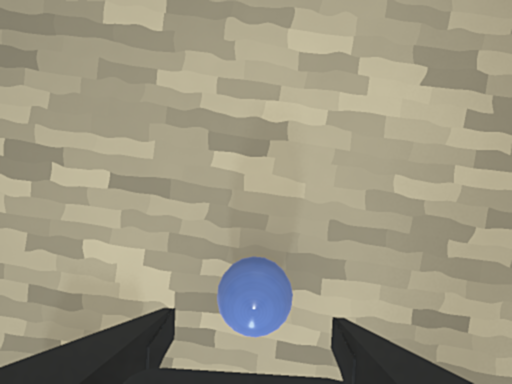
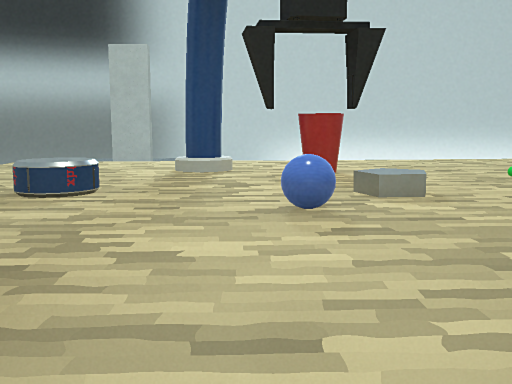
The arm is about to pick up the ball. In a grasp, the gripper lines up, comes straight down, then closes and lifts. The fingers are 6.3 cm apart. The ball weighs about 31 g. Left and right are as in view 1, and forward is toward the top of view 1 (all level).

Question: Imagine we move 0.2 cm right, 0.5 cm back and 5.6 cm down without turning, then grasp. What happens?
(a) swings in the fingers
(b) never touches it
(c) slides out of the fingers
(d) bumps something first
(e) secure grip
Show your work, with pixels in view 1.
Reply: Open fingertips: (206, 285) and (312, 291)
Their height above the table: 2.7 cm
Way in: clear.
The fingers overlap it by 1.9 cm from their tips.
Width at the pads: 4.3 cm
Once gripped, the pads press on it about 10° from head-on.
Weight: about 31 g
Center of mass: (254, 295), 0.6 cm horizontally from the middle of where it's gripped
The pads can hold that.
Answer: e

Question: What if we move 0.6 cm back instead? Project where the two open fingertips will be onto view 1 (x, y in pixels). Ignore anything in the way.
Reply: (175, 336) and (331, 345)

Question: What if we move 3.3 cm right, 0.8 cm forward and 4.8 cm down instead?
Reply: (257, 267) and (369, 273)
